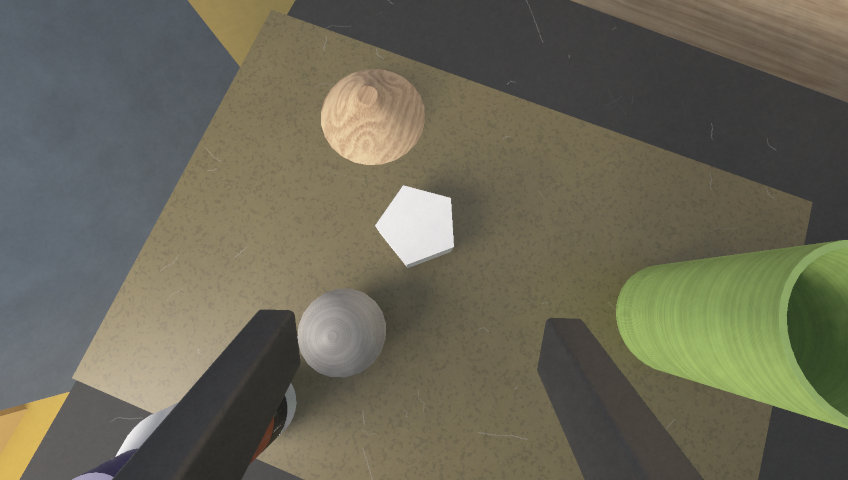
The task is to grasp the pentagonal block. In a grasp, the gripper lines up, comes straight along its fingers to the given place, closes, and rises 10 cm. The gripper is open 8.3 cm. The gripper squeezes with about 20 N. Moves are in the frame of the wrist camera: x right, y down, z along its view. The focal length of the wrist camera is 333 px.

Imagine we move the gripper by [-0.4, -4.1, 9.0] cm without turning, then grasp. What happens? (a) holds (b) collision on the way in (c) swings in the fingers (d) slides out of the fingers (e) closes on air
e

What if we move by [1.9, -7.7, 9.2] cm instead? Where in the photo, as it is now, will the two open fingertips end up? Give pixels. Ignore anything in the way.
[385, 169] and [518, 173]

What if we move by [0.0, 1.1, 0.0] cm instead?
[299, 366] and [539, 373]

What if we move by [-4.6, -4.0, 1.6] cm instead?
[197, 223] and [407, 229]

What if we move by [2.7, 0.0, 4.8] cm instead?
[391, 307] and [560, 312]
